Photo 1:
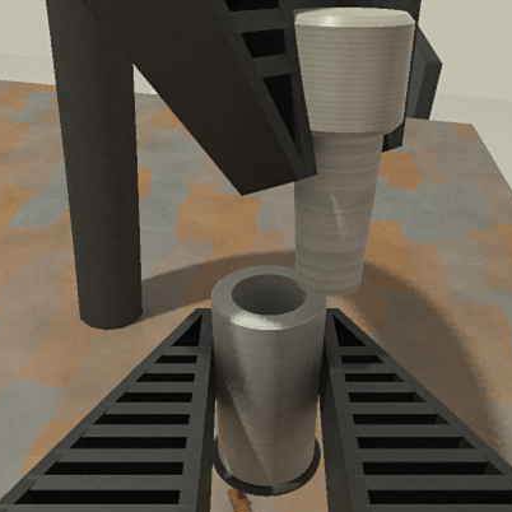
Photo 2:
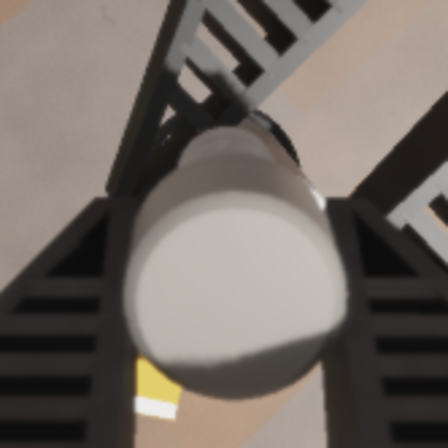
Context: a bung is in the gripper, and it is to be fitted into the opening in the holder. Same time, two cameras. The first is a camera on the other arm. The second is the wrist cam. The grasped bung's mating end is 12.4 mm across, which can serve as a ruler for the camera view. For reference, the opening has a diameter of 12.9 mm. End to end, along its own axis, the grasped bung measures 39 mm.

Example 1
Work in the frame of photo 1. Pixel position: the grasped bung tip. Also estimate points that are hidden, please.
(327,281)

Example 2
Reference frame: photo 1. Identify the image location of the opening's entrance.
(268,293)

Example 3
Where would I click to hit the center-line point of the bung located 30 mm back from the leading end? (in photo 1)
(342,82)

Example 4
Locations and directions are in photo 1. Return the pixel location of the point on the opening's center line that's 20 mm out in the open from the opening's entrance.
(270,183)

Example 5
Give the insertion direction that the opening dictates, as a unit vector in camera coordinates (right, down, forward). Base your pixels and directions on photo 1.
[0.00, 0.79, 0.61]

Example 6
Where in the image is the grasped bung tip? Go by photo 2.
(226,175)

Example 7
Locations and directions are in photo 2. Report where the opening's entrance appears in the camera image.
(251,253)

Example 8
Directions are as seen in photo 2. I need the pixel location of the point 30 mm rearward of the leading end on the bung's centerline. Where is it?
(233,268)

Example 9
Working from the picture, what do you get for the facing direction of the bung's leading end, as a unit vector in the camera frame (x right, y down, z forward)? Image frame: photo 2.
[0.00, -0.37, 0.93]

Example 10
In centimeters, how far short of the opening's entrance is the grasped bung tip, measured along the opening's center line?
0.52 cm

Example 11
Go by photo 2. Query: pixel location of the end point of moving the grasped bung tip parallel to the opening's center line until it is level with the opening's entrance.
(222,166)

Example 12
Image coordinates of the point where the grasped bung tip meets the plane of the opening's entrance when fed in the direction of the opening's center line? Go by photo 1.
(325,308)

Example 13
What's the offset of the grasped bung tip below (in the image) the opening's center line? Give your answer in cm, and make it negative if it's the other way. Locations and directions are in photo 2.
-0.98

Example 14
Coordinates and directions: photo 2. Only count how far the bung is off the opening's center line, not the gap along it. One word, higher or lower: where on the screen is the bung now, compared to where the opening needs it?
higher

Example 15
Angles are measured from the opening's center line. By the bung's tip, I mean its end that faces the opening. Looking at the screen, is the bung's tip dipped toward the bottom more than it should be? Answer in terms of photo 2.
No

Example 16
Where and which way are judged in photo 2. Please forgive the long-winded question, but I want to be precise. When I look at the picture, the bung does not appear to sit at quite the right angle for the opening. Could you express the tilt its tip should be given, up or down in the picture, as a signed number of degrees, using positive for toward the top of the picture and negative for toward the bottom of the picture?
-4°

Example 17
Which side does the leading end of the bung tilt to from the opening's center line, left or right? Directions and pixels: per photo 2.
Right

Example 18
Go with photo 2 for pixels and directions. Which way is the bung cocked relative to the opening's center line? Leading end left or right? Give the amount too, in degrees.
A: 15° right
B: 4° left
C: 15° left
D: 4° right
D
